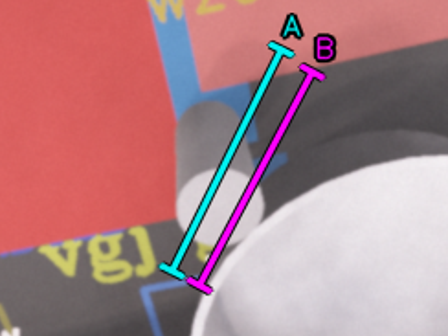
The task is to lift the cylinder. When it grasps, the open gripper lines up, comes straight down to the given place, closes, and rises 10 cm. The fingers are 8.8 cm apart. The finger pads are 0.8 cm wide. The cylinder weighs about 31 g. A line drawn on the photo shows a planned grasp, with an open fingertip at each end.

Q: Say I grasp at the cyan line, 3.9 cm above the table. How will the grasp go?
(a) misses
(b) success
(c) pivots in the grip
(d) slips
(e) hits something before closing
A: b
